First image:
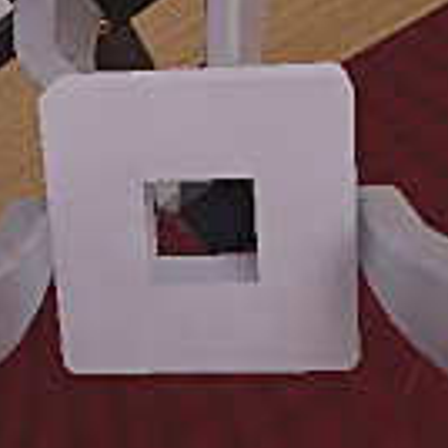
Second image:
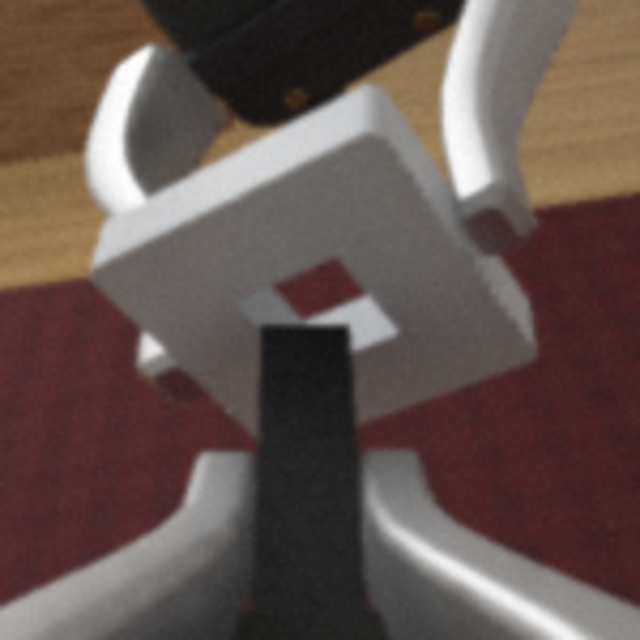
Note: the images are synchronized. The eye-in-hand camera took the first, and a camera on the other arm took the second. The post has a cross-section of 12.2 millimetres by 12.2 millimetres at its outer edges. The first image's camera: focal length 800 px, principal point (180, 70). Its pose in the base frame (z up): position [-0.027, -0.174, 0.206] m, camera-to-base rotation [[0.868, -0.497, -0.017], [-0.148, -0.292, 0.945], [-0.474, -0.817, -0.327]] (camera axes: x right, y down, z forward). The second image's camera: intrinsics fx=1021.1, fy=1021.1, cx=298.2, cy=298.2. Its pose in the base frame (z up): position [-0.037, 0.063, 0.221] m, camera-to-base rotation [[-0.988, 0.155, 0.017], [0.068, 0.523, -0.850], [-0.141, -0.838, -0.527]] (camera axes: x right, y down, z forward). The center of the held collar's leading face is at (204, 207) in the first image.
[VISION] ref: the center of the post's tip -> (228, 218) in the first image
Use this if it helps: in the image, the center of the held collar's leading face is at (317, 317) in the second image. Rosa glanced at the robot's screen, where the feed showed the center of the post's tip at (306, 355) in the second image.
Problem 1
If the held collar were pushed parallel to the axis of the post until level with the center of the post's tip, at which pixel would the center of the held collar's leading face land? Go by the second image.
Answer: (317, 331)
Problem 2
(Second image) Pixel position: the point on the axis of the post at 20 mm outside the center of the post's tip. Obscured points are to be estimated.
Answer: (304, 262)
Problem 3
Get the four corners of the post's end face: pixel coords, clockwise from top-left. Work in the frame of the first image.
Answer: (177, 210), (237, 169), (279, 226), (219, 266)
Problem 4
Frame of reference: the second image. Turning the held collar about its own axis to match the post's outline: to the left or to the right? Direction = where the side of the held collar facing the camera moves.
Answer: right
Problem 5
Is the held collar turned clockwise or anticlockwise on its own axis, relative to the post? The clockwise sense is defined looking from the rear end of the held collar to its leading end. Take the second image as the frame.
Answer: clockwise
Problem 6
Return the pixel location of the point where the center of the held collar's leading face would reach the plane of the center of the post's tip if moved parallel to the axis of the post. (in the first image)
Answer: (204, 202)
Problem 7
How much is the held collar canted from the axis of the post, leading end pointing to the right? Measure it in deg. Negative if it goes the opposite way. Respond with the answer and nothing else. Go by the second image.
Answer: -4
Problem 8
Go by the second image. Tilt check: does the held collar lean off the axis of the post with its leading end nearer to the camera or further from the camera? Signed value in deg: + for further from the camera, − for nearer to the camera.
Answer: 1
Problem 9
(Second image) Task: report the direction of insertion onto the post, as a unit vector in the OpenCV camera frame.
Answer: [0.00, 0.68, -0.74]
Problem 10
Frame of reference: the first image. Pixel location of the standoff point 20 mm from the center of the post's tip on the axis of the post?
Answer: (234, 269)
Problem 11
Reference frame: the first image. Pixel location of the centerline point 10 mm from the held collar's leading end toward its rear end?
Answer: (201, 231)
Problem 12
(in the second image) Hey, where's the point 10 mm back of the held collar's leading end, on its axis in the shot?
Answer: (320, 269)
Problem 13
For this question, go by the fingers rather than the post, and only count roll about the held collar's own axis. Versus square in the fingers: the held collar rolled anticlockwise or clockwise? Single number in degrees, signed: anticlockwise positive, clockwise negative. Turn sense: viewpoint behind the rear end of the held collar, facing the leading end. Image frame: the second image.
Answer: 1
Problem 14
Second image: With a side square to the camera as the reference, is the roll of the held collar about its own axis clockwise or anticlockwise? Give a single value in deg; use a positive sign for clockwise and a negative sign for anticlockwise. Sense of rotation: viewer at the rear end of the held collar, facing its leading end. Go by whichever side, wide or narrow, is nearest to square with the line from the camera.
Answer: 35
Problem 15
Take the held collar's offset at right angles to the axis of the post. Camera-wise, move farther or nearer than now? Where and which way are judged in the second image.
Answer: Farther
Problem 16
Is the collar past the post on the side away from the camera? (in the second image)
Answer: No
